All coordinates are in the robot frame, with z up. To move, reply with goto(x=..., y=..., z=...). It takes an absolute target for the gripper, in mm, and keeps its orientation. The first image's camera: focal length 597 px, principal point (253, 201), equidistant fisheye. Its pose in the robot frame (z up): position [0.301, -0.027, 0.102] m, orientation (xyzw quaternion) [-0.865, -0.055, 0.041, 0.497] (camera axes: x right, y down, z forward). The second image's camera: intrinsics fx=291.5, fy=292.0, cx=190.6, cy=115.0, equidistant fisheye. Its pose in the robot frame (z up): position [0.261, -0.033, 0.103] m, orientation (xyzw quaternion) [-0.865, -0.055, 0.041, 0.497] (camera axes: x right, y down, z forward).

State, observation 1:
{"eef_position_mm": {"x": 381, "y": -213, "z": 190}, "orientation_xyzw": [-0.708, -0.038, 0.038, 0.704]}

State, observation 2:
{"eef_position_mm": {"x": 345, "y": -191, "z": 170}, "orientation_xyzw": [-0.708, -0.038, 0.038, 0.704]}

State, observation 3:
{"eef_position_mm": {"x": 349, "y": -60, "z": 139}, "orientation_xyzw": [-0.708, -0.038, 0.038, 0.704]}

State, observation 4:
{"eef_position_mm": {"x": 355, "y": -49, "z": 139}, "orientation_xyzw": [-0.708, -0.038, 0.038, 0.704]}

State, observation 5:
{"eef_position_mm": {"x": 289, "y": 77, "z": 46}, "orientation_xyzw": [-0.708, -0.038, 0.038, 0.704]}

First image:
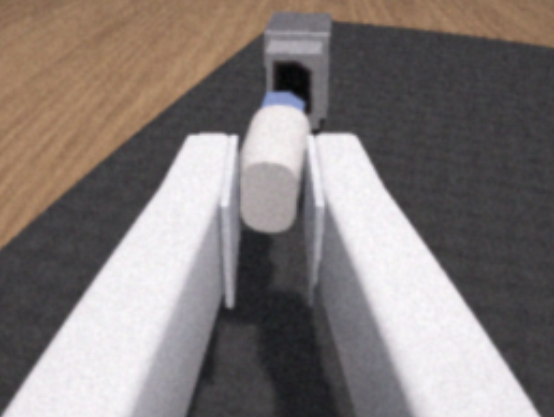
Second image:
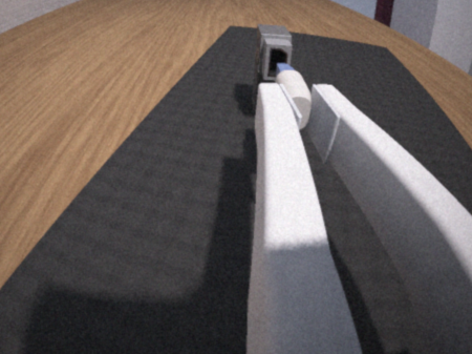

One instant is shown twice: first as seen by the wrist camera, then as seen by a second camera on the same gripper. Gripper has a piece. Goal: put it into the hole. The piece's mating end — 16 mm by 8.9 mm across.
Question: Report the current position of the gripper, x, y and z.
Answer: {"x": 289, "y": 77, "z": 46}
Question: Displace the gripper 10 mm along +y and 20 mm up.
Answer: goto(x=289, y=87, z=66)
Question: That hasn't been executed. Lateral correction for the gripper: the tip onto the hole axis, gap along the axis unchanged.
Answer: goto(x=289, y=77, z=46)
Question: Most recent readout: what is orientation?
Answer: [-0.708, -0.038, 0.038, 0.704]
